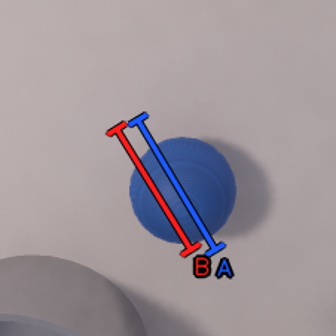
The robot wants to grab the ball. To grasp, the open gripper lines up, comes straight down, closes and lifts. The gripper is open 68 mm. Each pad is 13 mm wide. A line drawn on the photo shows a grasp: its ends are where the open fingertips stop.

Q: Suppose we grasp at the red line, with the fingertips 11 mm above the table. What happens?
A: It's held firmly, and lifts cleanly.
